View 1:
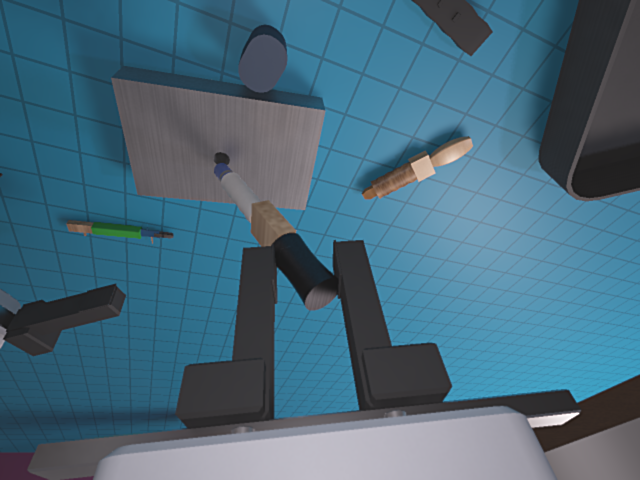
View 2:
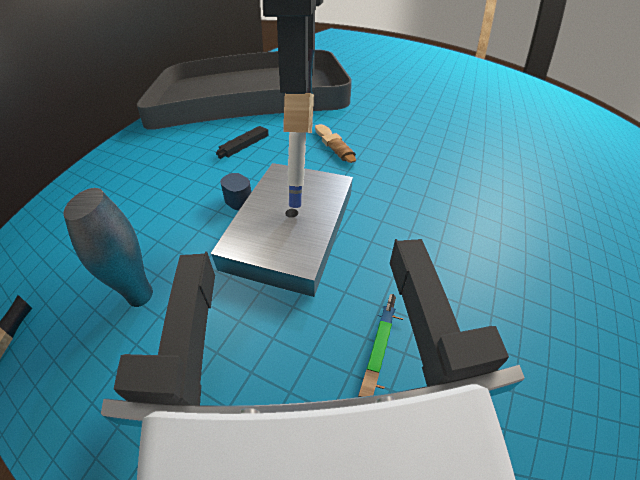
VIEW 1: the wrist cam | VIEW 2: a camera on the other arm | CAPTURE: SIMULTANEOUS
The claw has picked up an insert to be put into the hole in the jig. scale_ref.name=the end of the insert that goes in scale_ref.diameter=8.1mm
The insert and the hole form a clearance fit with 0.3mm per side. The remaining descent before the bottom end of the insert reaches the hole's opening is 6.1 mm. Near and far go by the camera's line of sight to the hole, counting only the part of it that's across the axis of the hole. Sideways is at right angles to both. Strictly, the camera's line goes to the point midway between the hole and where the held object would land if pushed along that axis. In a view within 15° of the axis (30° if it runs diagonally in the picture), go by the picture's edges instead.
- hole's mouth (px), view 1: [221, 159]
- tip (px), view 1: [220, 169]
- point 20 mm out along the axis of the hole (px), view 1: [216, 180]
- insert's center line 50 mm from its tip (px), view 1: [262, 220]
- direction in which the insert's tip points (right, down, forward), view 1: [-0.55, -0.58, 0.60]
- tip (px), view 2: [294, 206]
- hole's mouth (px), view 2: [291, 213]
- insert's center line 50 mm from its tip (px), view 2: [297, 127]
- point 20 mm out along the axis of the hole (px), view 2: [290, 188]
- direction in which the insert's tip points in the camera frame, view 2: [-0.05, 0.94, 0.34]
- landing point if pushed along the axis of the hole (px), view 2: [295, 213]
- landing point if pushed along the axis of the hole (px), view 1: [221, 163]
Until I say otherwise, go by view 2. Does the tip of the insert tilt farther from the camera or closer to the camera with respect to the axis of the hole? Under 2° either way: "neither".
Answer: closer
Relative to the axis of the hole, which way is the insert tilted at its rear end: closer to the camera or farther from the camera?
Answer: farther
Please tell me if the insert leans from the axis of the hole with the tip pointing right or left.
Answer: left
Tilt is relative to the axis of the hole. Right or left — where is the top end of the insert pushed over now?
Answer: It is pushed over to the right.
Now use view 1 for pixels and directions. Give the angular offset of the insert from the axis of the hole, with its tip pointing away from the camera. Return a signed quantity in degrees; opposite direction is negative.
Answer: +11
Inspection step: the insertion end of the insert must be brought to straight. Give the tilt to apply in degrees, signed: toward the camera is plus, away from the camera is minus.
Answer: 11°
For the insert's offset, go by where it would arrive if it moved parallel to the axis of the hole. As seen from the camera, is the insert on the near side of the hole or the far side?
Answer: far
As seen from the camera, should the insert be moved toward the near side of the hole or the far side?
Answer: near
